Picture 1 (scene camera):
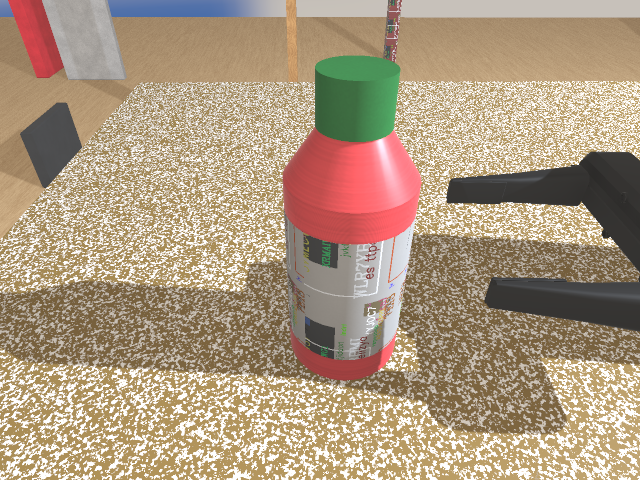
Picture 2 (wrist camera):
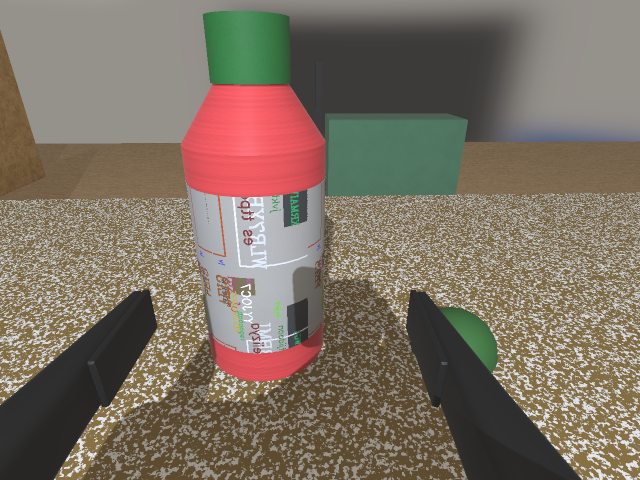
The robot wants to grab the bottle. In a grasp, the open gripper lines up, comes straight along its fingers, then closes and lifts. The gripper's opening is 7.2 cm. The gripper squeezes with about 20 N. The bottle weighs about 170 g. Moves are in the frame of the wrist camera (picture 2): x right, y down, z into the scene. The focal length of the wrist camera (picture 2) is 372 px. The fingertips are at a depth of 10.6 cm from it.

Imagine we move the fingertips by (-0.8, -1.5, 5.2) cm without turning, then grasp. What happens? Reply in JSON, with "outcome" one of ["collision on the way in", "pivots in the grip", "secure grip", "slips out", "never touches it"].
{"outcome": "secure grip"}

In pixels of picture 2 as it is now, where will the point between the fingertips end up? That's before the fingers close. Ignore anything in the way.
(274, 249)
